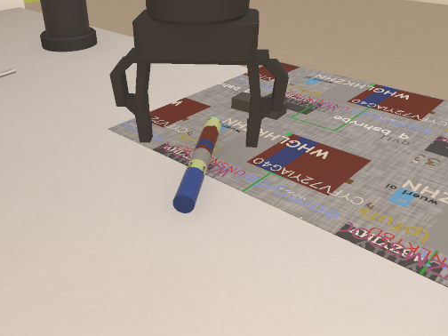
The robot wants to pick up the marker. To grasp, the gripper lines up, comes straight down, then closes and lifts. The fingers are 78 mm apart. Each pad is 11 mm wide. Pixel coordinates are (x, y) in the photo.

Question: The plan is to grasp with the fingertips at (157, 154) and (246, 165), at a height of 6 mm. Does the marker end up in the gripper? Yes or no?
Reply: Yes
